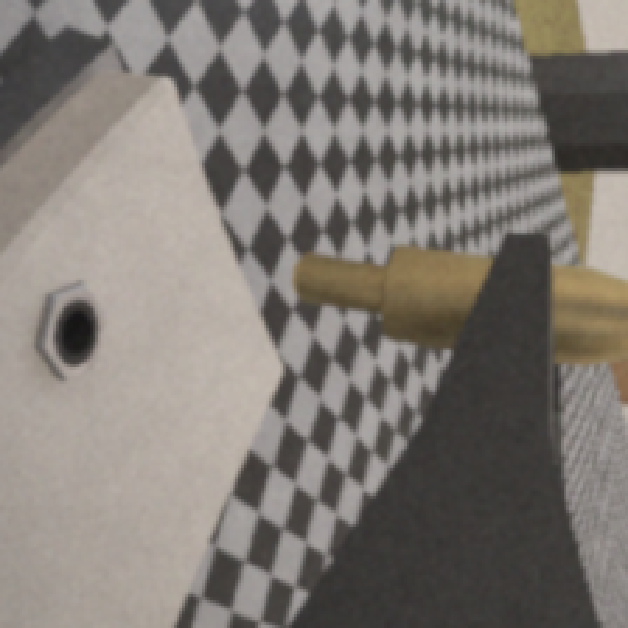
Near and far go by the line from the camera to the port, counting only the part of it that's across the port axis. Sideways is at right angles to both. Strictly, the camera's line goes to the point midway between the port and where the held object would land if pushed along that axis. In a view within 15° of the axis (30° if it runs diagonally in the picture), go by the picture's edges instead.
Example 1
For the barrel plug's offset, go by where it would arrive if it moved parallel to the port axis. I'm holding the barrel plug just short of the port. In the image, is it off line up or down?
up
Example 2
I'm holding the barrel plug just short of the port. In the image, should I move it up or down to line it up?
down
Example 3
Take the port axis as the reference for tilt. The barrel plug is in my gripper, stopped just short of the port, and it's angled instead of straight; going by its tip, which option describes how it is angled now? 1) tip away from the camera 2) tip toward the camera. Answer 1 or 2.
2
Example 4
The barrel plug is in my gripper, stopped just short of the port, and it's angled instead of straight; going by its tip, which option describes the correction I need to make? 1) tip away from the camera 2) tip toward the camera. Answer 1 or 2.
1
